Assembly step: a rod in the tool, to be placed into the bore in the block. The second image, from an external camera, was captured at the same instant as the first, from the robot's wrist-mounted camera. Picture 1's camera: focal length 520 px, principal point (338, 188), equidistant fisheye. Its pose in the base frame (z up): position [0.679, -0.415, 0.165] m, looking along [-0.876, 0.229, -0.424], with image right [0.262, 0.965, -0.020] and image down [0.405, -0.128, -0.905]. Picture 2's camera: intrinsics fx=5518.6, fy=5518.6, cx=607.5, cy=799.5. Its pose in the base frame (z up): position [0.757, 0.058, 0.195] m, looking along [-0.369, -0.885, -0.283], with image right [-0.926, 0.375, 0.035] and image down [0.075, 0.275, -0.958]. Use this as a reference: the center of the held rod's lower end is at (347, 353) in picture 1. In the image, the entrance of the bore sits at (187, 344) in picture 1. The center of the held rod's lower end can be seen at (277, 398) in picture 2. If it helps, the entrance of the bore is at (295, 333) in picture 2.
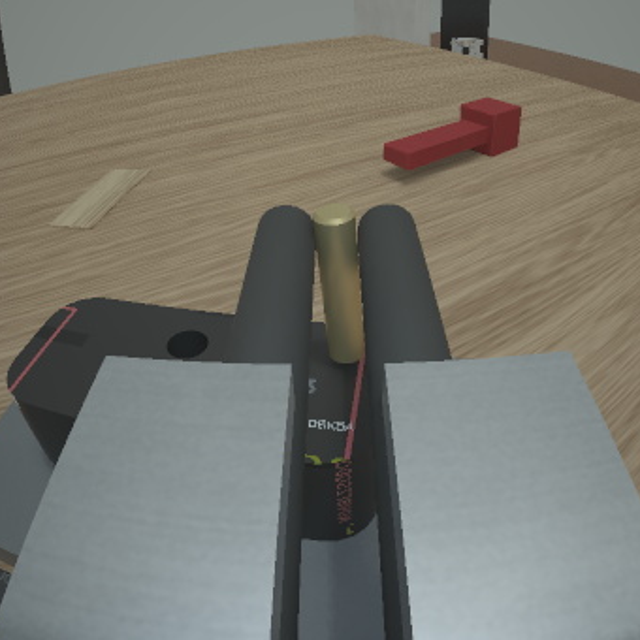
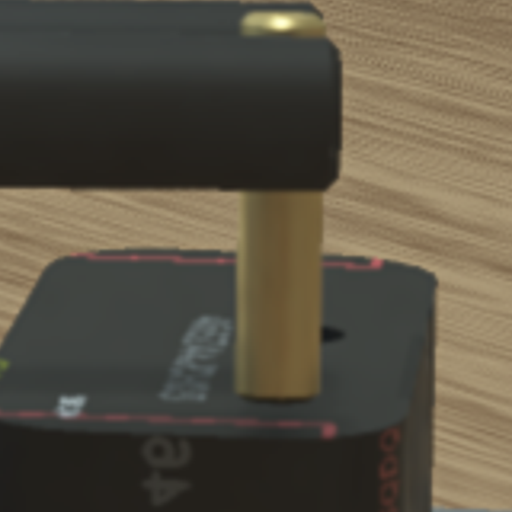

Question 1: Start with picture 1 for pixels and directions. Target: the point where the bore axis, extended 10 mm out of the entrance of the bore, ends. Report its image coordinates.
(178, 309)
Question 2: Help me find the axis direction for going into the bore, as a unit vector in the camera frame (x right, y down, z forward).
[0.02, 0.91, 0.42]
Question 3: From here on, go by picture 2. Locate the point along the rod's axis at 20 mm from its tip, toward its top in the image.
(281, 172)
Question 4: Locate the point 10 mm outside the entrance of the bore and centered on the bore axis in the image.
(297, 229)
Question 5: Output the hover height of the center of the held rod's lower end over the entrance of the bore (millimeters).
1.5
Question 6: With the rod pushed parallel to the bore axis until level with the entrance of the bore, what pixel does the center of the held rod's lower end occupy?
(276, 415)
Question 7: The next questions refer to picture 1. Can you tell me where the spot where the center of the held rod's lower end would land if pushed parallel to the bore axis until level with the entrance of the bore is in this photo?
(347, 358)
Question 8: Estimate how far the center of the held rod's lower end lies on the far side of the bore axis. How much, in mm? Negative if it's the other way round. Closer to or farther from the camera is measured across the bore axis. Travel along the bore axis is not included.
-11.2
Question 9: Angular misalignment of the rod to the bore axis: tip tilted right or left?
right
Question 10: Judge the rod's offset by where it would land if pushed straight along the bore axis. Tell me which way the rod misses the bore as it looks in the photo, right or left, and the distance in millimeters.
Right, 33.9 millimeters
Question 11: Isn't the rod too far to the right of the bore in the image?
Yes
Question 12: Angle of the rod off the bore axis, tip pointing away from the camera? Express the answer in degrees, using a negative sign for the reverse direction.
-1
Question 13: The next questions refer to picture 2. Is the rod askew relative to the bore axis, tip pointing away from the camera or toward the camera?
toward
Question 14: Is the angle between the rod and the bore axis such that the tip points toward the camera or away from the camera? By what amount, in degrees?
4 deg toward
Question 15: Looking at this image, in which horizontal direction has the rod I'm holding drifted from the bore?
To the left.
